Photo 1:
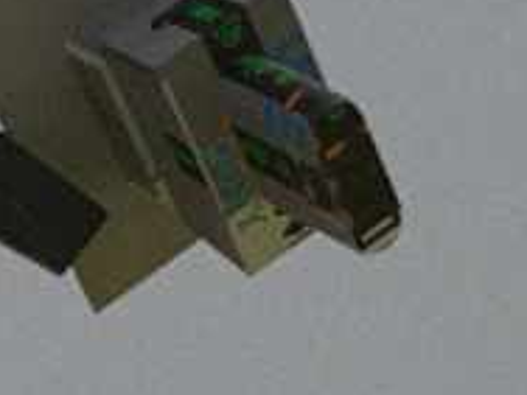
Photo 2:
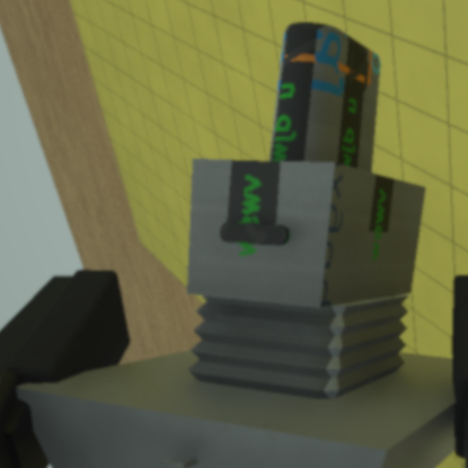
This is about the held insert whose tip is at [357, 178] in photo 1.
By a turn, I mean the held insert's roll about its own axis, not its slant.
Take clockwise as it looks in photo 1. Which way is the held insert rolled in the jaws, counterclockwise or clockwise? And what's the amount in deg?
Clockwise, 18 deg

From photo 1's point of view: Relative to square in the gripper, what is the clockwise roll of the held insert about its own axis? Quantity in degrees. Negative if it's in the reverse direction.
+18

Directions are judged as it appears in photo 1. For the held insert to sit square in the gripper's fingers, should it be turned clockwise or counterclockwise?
Counterclockwise
